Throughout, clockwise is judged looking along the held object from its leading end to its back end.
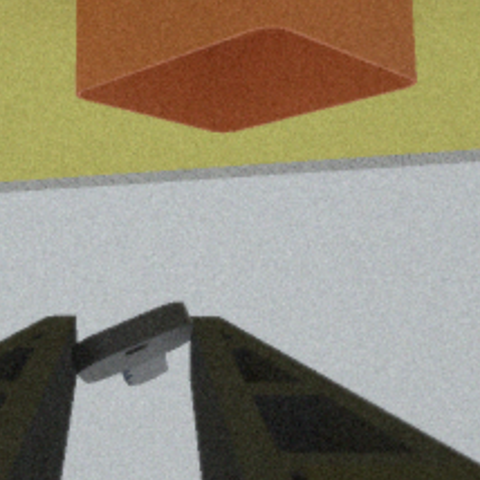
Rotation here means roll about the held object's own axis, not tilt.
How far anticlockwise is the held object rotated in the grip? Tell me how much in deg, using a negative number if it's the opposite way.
-23
